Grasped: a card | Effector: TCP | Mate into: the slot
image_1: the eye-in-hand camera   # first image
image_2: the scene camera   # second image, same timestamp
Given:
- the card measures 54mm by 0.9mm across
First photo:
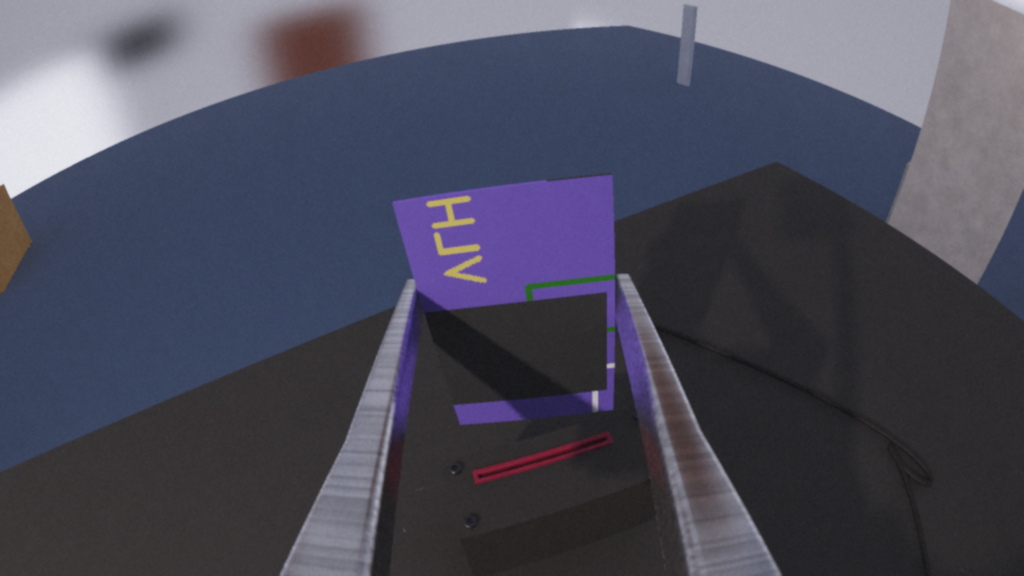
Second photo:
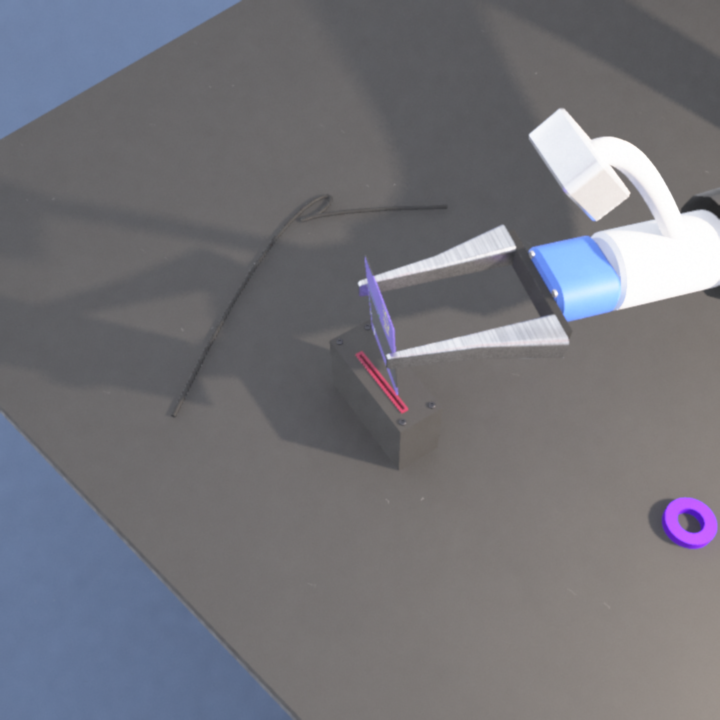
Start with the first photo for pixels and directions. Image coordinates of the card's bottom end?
(536, 417)
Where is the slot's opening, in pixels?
(544, 457)
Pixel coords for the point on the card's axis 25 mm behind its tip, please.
(528, 368)
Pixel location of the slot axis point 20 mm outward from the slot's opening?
(546, 430)
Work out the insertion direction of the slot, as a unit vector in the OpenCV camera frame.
[0.04, 0.77, 0.64]
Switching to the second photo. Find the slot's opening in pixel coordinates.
(381, 381)
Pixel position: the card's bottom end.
(384, 360)
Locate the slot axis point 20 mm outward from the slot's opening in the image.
(381, 365)
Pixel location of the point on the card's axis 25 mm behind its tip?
(383, 342)
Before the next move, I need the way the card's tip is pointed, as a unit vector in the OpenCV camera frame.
[0.07, 0.46, 0.88]
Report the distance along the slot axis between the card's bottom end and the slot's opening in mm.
30.3 mm
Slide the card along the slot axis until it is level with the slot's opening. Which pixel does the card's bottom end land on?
(384, 385)
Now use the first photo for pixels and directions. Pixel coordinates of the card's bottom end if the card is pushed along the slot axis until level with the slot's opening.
(535, 460)
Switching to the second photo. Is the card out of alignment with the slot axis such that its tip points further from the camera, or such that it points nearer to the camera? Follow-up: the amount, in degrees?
7 deg further
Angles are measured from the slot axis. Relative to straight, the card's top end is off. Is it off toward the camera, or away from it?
toward
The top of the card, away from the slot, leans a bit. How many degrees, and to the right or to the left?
3° to the left
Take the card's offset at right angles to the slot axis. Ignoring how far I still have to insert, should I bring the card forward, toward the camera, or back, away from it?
I should bring it back.
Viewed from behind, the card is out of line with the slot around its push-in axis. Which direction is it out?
Clockwise
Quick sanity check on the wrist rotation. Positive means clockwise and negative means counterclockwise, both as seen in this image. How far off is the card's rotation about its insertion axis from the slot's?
16°
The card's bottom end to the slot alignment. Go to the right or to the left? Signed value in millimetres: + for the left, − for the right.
+2.2
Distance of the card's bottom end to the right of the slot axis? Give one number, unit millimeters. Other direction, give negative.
+2.2
